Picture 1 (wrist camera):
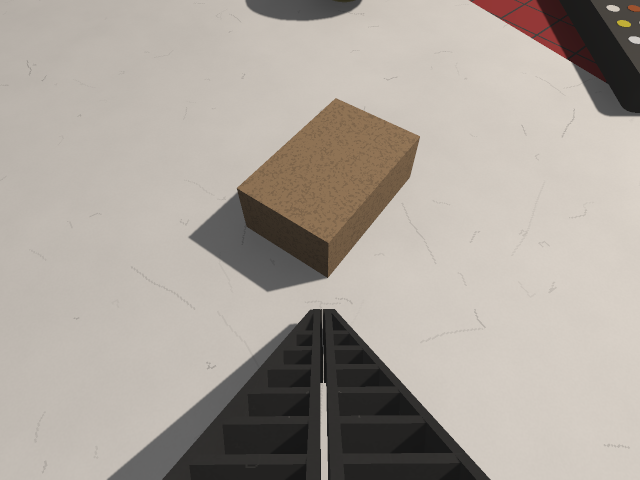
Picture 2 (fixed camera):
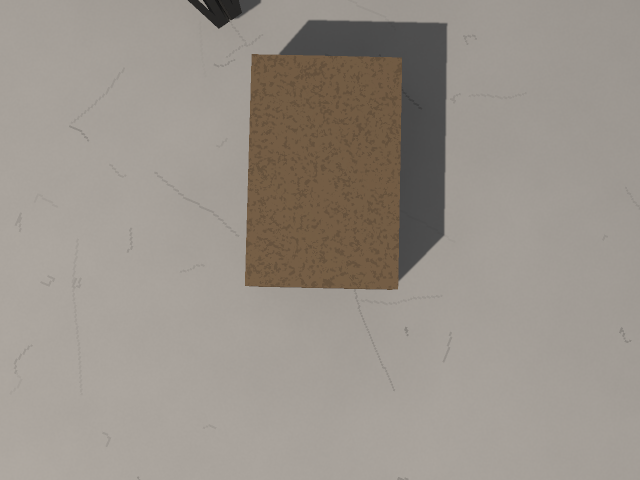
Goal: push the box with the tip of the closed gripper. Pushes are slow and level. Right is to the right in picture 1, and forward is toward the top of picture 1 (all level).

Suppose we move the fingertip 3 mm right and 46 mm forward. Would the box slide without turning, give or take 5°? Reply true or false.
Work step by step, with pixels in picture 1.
The push goes from (322, 318) to (328, 214).
In picture 1, it goes mostly up.
The center of mass is at (332, 182). Projected to the push's height, it's at (331, 193).
The push's line passes through the center of mass.
Pushing up, through the center of mass, slides it with almost no turn.
Answer: true
